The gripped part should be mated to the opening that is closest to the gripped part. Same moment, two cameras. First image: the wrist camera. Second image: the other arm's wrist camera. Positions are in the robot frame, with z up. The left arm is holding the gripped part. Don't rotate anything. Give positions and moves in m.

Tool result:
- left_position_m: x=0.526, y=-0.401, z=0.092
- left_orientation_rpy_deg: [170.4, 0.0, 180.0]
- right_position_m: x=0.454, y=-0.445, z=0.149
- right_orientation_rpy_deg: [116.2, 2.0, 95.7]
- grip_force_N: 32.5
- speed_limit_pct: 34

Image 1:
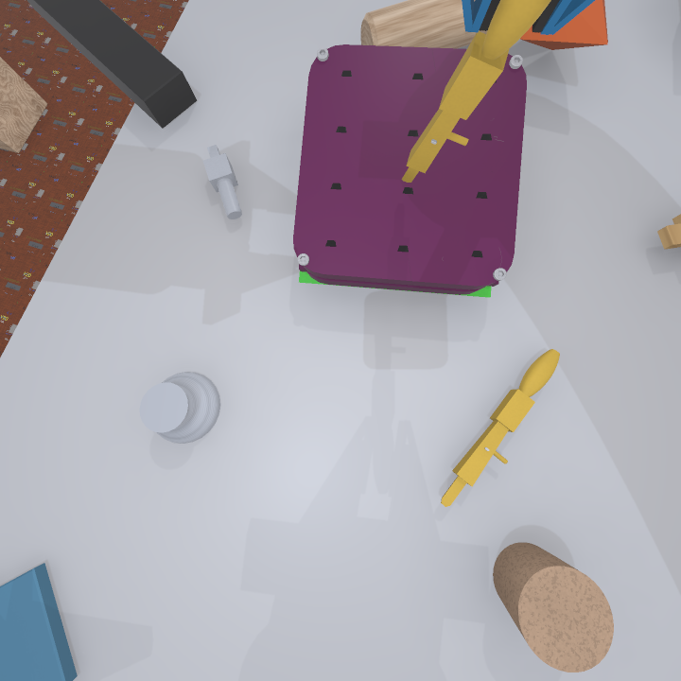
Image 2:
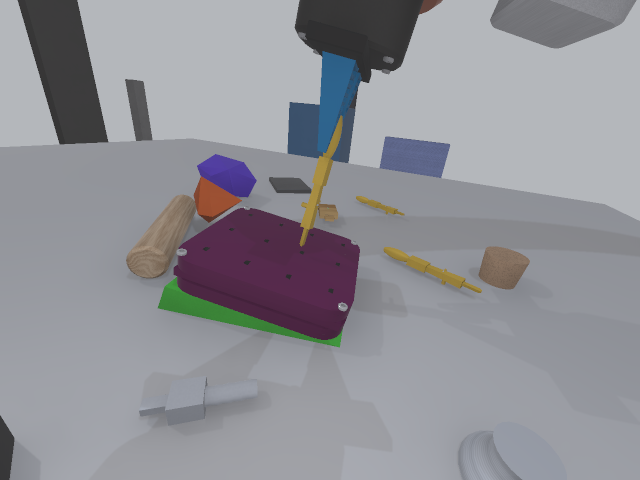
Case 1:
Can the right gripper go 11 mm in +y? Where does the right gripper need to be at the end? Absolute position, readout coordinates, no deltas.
x=0.454, y=-0.434, z=0.149
